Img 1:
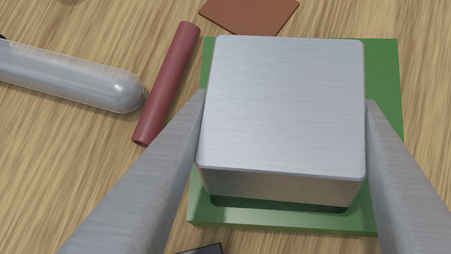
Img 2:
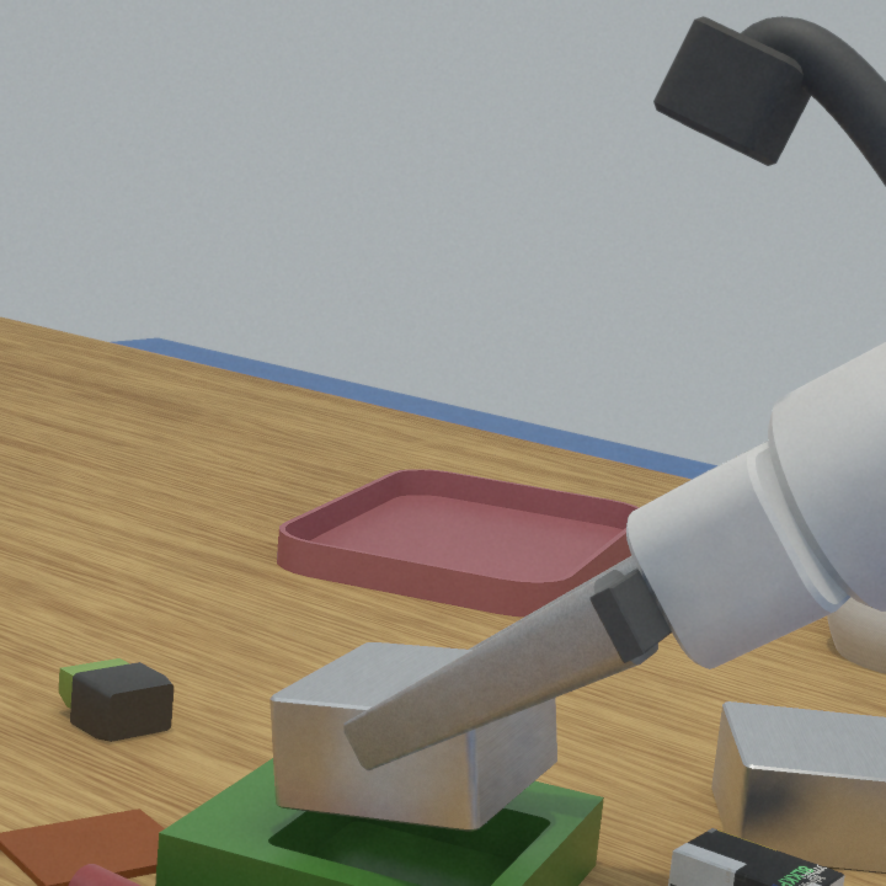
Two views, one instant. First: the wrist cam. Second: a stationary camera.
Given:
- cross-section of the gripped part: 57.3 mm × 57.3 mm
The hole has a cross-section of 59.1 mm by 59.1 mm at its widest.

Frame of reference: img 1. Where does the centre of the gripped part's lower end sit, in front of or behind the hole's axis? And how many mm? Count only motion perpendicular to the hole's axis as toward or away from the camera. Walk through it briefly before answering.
Img 1: lower end at (281, 135), hole at (279, 143)
Img 2: lower end at (420, 783), hole at (413, 831)
Let g be the gap along the axis, d the offset away from img 1's camera, and s the offset to the right in img 1
s ≈ 0.5 mm
In img 1 it looks 3.6 mm out along the axis: 0.3 g + 0.96 d = 3.6
In img 2 it looks 12.4 mm out along the axis: 0.92 g + 0.16 d + 0.36 s = 12.4
Solving: g = 13.4 mm, d = -0.4 mm
Answer: In front, 0.4 mm

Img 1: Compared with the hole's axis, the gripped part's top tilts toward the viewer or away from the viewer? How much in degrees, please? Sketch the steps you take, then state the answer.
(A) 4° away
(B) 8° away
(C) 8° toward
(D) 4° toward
Lower end at (281, 135)
20 mm back along its center line: (282, 111)
If it were straight, that would be at (283, 118)
The difference has a component of 7.1 px away from the viewer
At about 2.49 px/mm, that's 7.1 / 2.49 = 2.9 mm
Its top leans asin(2.9 / 20) = 8° that way, so its lower end points toward the viewer
Answer: B

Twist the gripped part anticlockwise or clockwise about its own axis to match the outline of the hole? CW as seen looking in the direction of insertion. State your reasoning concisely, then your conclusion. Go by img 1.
Across its lower end, its midline runs from (215, 130) to (350, 140)
Matched to the hole, that would run from (215, 133) to (350, 137)
So it's rolled about 2° clockwise
Answer: Anticlockwise

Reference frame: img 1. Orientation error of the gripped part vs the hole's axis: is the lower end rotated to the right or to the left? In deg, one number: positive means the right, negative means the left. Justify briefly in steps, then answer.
Lower end at (281, 135)
20 mm back along its center line: (282, 111)
If it were straight, that would be at (283, 118)
The difference has a component of 0.9 px to the left
At about 2.68 px/mm, that's 0.9 / 2.68 = 0.3 mm
Its top leans asin(0.3 / 20) = 1° that way, so its lower end points to the right
Answer: 1
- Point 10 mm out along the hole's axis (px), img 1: (280, 136)
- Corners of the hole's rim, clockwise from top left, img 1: (219, 82), (345, 85), (348, 214), (209, 206)
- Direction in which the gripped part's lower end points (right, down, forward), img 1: [0.09, 0.46, 0.88]
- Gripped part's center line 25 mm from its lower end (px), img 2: (416, 692)
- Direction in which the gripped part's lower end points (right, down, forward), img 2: [0.04, 0.99, 0.16]
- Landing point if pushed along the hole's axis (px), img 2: (415, 830)
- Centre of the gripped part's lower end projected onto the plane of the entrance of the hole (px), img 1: (280, 144)

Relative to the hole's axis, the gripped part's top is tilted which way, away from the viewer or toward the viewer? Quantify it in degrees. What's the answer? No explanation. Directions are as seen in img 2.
Away, 2°

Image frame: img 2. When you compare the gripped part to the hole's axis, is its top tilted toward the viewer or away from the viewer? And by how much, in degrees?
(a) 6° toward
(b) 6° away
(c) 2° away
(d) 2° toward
c
